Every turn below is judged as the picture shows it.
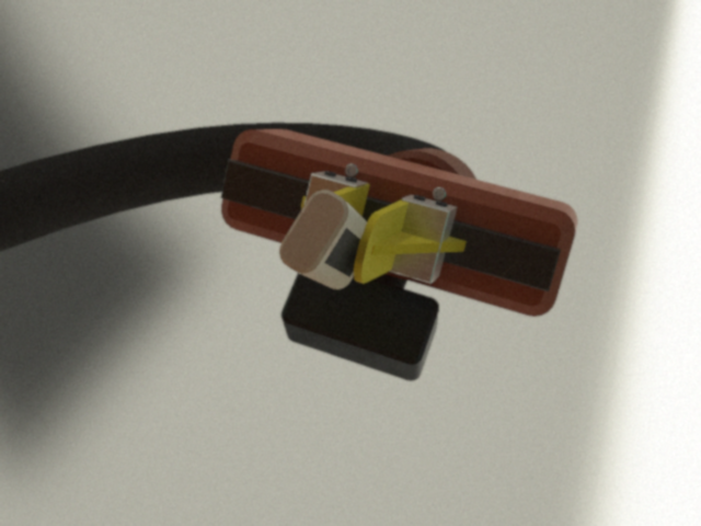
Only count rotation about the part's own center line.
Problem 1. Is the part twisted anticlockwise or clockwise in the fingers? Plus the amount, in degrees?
clockwise, 15°

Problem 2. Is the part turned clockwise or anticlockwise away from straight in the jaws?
clockwise

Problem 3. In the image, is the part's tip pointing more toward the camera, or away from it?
toward
